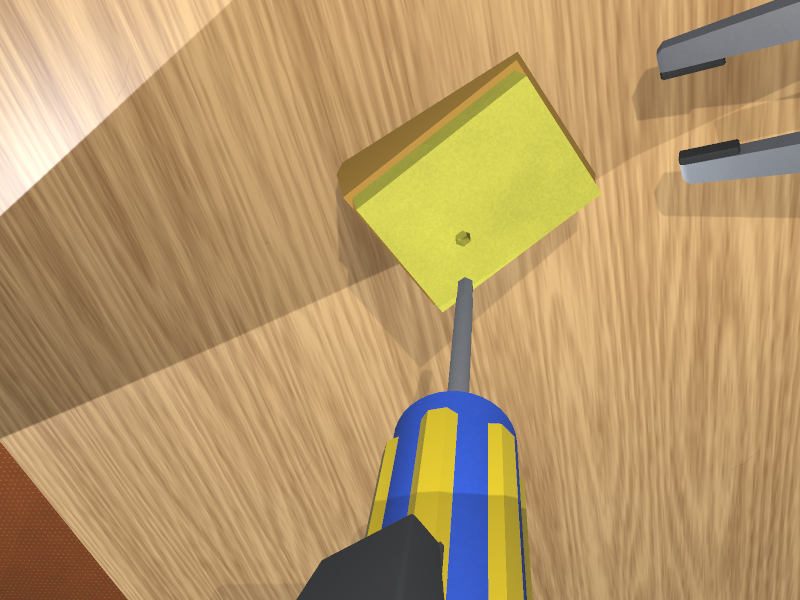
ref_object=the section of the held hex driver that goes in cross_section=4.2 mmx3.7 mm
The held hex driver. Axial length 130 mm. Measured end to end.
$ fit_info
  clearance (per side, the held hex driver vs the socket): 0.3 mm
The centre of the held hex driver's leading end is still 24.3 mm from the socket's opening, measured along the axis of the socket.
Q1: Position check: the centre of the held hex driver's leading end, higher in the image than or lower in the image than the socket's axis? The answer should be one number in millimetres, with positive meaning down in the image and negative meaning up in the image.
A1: +4
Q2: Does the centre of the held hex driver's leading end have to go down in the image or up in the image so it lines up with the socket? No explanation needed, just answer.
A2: up
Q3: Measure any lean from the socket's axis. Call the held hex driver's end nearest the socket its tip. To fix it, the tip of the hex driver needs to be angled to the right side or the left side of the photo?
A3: It needs to be angled to the left side.
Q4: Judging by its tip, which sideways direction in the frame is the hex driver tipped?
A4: Right
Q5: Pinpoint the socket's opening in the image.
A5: (463, 238)
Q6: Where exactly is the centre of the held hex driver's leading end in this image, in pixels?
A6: (465, 284)
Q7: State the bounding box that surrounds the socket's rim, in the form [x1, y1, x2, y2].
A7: [455, 230, 470, 246]
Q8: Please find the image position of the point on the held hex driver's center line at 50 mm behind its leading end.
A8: (459, 380)
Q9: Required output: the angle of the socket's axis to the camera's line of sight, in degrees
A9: 24 deg
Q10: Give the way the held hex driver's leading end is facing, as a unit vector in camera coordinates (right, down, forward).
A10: [0.09, -0.41, 0.91]
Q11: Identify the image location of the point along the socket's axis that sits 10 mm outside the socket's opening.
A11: (471, 250)
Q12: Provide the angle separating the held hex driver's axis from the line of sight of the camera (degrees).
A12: 23 deg
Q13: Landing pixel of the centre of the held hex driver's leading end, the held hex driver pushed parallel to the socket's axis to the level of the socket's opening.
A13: (446, 251)
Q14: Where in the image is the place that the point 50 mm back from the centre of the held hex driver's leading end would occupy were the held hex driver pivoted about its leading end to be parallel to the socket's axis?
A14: (523, 382)
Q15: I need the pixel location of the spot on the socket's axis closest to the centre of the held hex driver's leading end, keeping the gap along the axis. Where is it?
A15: (484, 270)
